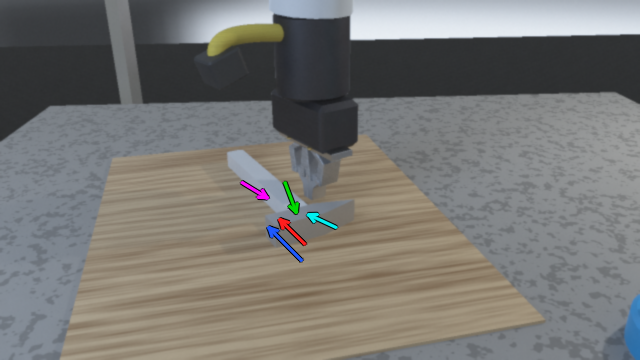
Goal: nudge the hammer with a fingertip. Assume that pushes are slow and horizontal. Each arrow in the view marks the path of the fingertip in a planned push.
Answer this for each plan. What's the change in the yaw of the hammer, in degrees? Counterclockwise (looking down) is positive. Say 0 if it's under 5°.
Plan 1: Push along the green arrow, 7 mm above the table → 24
